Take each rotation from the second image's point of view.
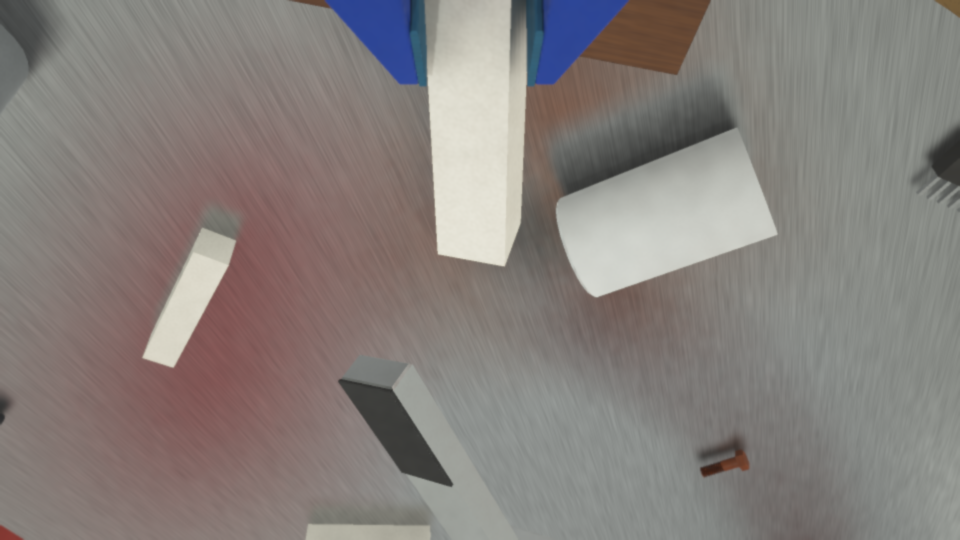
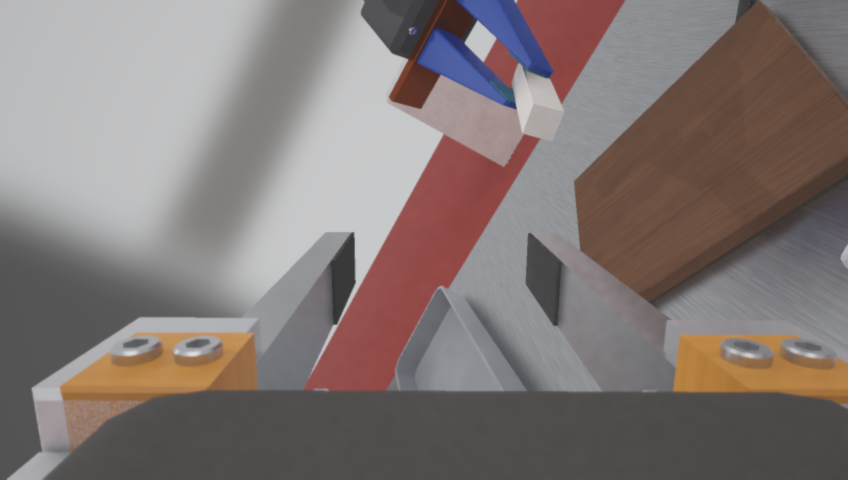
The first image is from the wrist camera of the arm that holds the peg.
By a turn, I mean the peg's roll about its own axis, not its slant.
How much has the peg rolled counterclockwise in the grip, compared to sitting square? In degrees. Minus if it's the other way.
16
